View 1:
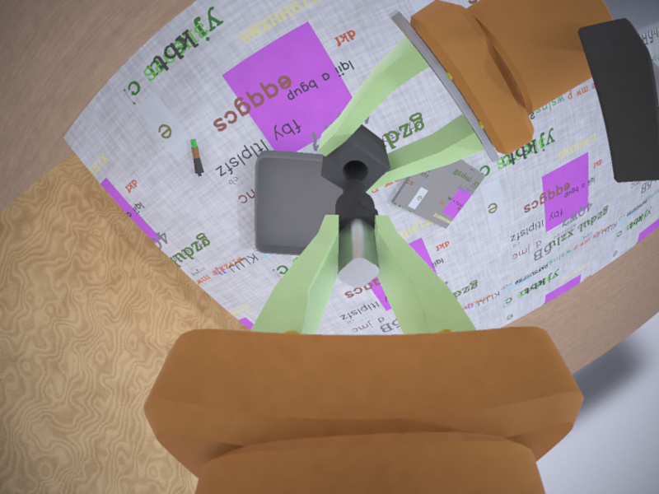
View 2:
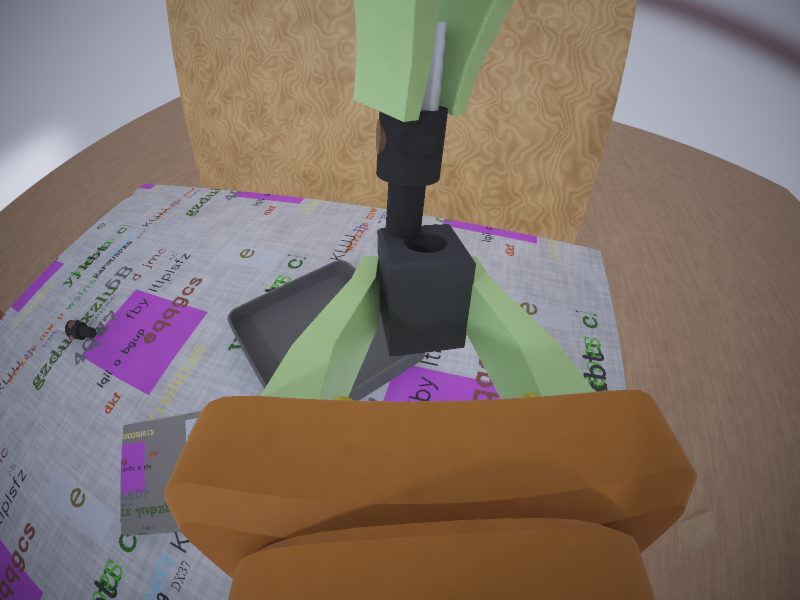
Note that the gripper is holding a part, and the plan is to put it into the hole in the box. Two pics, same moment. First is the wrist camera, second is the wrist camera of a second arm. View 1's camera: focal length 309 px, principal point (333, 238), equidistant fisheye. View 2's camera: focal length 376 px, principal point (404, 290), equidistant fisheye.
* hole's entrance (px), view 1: (355, 171)
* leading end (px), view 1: (353, 187)
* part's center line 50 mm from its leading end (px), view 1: (356, 238)
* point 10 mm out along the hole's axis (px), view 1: (355, 180)
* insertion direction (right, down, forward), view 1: [0.03, -0.69, 0.72]
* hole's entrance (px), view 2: (425, 242)
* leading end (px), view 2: (403, 230)
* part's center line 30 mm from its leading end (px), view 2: (410, 152)
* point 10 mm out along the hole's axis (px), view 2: (426, 215)
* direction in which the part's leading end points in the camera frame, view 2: [-0.08, 0.79, 0.61]
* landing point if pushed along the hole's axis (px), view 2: (403, 232)
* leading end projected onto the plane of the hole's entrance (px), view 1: (353, 187)

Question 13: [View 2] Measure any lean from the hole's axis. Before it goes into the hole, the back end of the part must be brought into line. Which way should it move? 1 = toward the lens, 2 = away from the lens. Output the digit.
2

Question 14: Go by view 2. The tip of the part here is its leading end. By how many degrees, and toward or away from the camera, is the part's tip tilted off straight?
3.6 degrees, away from the camera.

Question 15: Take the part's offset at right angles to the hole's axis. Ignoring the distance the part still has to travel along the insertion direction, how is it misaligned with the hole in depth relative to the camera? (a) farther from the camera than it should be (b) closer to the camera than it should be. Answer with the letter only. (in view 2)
a

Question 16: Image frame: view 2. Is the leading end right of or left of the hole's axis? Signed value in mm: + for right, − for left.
-8

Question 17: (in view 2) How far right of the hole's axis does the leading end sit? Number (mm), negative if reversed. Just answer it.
-8
